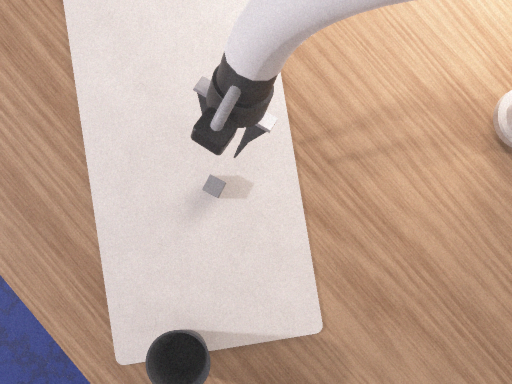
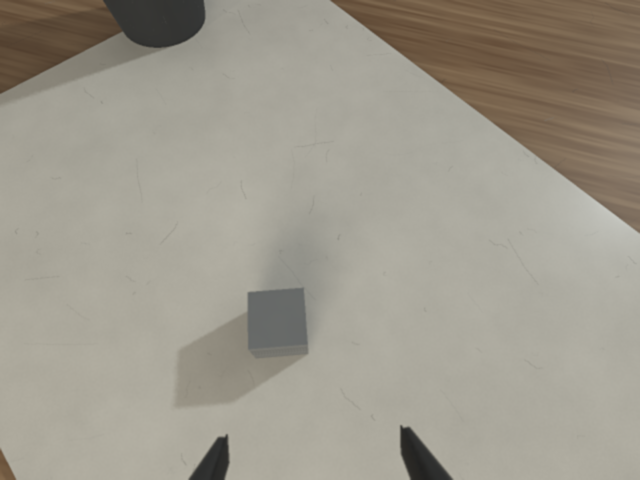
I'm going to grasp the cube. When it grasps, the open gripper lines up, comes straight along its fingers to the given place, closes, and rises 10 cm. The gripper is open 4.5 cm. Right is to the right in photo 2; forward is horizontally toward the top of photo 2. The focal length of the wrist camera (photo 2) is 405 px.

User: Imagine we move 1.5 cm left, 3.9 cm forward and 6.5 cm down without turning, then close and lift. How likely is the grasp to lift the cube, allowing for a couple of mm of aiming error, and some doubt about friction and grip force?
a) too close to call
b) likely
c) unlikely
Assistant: b

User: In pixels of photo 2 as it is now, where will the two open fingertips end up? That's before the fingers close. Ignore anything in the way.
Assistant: [231, 341] and [331, 337]

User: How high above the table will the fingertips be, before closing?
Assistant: 0.7 cm
